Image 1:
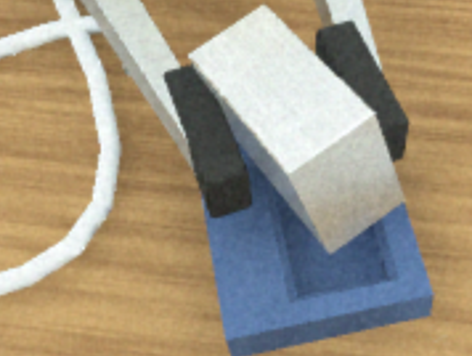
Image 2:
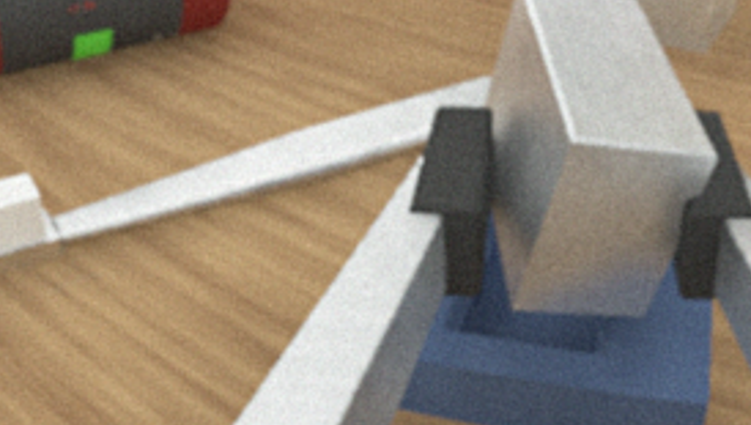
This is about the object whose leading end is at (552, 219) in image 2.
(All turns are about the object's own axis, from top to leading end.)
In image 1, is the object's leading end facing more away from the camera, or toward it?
away
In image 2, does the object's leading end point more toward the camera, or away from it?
away
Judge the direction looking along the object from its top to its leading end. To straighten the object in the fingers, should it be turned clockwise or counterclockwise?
clockwise
